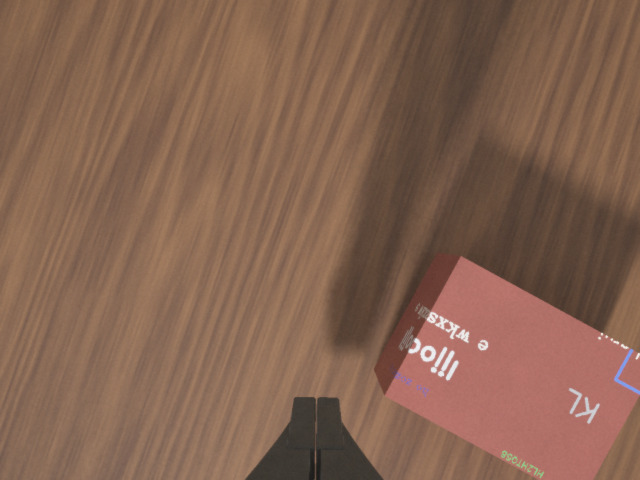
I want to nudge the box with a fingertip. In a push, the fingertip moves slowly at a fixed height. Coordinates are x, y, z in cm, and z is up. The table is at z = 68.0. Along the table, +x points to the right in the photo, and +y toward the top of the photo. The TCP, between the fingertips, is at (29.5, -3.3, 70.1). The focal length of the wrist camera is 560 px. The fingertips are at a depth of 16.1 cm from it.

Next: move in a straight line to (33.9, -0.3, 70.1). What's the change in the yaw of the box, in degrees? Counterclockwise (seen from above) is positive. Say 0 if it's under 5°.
-35

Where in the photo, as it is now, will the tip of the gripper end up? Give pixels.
(472, 324)

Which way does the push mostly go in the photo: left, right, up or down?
right

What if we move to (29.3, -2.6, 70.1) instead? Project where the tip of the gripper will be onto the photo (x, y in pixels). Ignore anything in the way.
(310, 404)

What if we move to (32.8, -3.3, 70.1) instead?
(433, 429)

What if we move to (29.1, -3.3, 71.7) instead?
(303, 450)

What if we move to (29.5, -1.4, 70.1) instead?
(315, 361)
